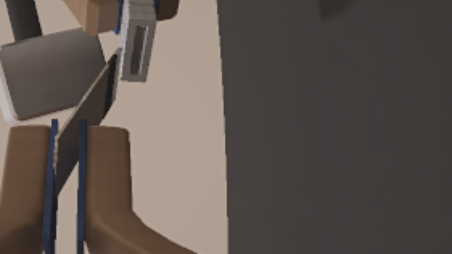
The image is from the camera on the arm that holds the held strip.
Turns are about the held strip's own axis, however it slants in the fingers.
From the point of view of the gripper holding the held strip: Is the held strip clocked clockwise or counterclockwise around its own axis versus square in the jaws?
clockwise
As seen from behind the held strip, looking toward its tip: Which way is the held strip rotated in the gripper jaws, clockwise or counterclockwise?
clockwise
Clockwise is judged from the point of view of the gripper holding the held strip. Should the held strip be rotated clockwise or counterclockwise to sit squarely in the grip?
counterclockwise
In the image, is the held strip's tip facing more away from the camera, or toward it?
away
